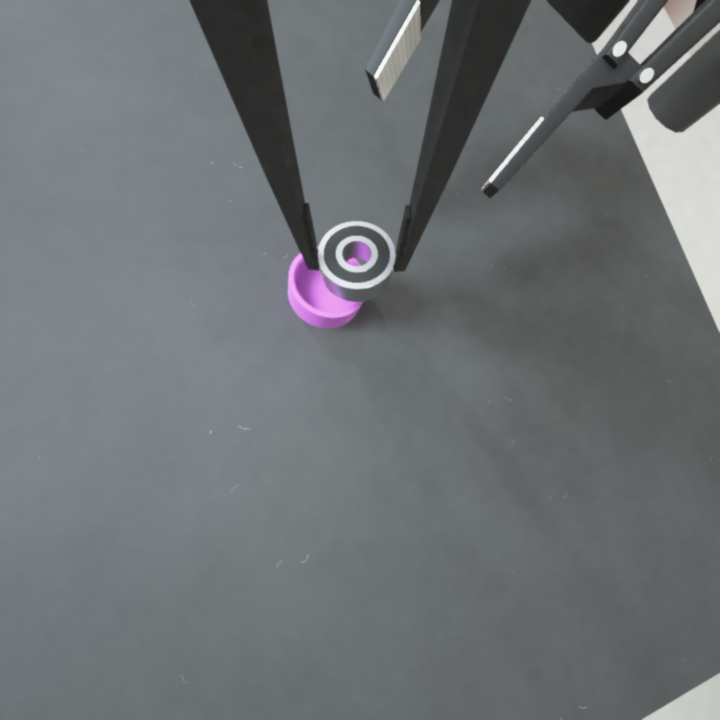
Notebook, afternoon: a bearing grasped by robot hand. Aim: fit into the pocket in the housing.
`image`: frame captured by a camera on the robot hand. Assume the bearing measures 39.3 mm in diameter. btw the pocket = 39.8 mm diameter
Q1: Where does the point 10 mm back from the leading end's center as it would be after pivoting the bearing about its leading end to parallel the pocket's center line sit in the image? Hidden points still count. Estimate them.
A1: (361,258)
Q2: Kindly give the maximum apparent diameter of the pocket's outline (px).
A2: 68 px
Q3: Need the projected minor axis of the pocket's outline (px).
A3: 58 px
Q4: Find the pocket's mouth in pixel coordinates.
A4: (329,280)
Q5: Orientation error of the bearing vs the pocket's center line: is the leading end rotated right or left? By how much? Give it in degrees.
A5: right, 13.4°
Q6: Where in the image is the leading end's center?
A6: (356,269)
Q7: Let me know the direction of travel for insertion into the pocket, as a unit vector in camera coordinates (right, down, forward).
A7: [-0.26, 0.26, 0.93]
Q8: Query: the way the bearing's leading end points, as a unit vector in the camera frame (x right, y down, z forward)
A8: [-0.02, 0.27, 0.96]
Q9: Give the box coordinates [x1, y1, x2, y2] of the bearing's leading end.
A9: [320, 239, 392, 301]
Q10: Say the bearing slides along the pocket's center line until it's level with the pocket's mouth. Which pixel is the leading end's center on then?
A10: (349,284)
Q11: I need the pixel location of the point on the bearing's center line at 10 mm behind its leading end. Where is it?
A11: (356,258)
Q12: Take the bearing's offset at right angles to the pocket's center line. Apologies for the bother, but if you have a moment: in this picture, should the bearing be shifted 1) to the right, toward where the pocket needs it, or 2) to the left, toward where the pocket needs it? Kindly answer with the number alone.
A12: 2
